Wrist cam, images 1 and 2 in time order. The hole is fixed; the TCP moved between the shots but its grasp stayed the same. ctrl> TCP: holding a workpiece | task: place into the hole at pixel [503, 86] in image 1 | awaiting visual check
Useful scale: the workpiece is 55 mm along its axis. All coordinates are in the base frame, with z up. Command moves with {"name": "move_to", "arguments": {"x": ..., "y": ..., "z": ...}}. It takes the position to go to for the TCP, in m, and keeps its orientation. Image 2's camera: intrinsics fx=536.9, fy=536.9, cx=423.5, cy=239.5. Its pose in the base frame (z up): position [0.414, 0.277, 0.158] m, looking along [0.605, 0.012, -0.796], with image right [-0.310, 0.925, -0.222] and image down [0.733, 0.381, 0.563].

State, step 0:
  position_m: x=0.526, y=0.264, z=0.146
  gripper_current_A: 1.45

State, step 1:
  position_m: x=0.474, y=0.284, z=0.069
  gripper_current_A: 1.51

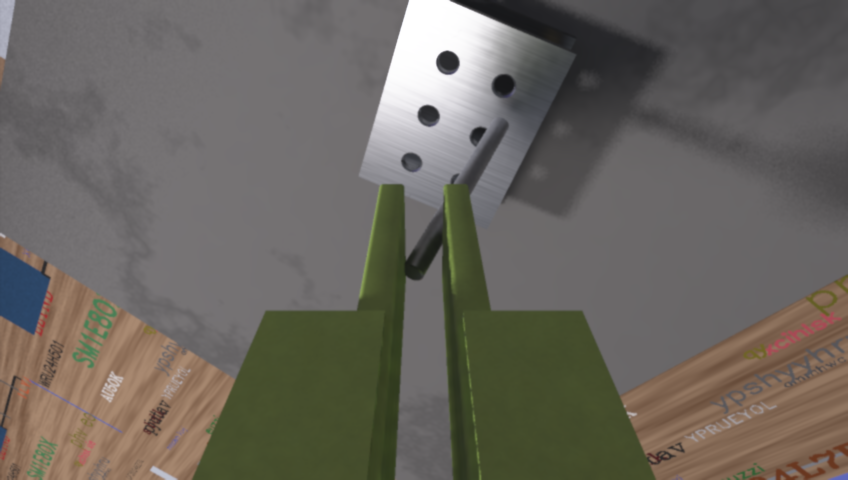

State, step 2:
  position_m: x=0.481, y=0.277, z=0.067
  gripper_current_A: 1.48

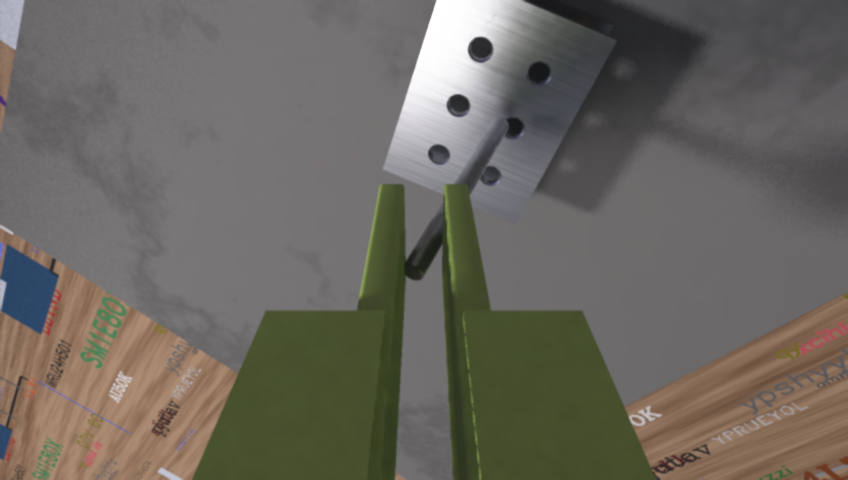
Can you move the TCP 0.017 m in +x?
{"name": "move_to", "arguments": {"x": 0.498, "y": 0.277, "z": 0.067}}
